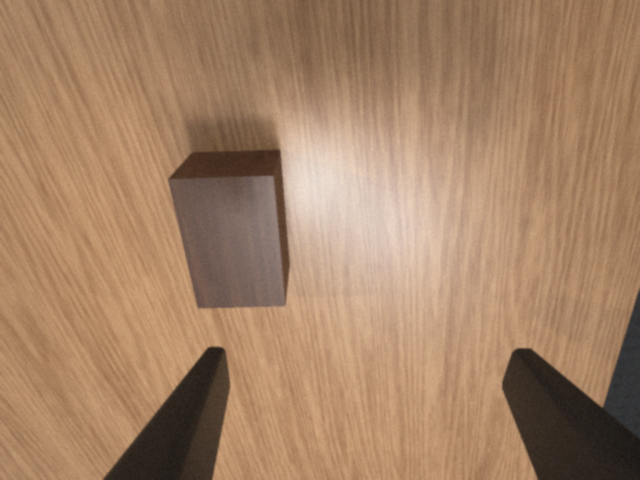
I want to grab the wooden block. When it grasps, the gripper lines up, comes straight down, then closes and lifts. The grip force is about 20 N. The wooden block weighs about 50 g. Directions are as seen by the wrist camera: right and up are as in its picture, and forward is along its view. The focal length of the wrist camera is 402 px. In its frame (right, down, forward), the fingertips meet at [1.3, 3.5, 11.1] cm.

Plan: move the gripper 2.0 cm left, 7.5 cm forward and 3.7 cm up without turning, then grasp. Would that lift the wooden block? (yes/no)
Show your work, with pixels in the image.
Open fingertips: [222, 235] and [388, 236]
Their height above the table: 1.4 cm
Way in: a finger hits the wooden block at [209, 243].
Answer: no
